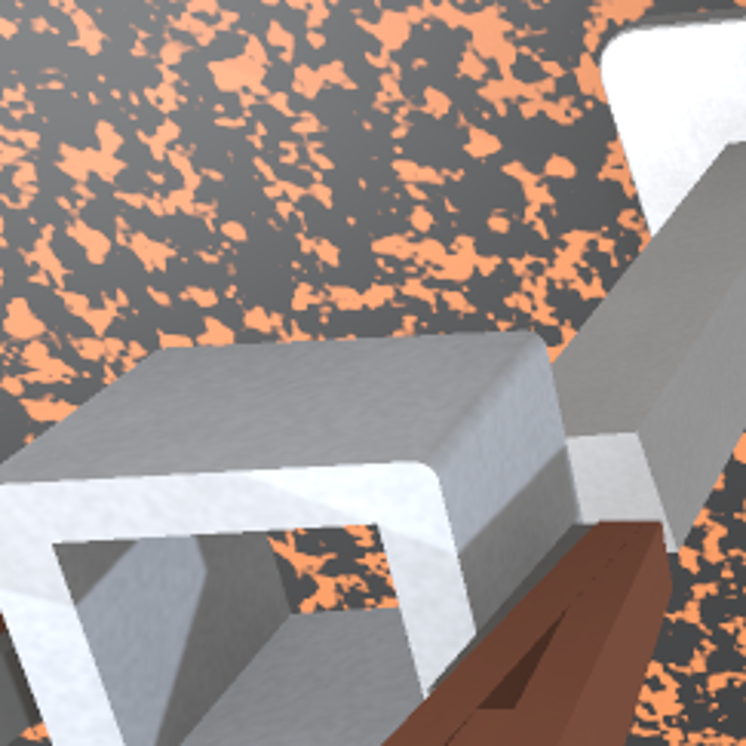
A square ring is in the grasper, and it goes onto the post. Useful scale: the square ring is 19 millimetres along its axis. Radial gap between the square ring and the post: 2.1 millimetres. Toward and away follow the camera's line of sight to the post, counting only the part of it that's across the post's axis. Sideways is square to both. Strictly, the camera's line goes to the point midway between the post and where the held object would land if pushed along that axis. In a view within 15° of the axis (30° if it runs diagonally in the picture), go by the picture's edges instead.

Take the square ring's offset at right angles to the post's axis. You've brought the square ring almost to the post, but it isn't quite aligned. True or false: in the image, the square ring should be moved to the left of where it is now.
False

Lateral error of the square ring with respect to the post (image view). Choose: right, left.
Left

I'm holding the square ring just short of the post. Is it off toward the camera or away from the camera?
It's off toward the camera.

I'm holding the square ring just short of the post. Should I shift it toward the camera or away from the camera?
I should shift it away from the camera.

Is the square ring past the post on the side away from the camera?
No

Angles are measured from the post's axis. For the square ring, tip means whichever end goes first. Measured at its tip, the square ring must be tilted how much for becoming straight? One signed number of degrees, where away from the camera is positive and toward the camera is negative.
-8°

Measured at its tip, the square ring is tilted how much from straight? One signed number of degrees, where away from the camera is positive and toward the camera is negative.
+8°

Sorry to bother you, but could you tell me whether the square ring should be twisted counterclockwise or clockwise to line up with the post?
Counterclockwise

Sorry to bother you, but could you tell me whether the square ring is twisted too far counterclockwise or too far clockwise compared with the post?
Clockwise

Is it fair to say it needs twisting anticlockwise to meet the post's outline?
Yes
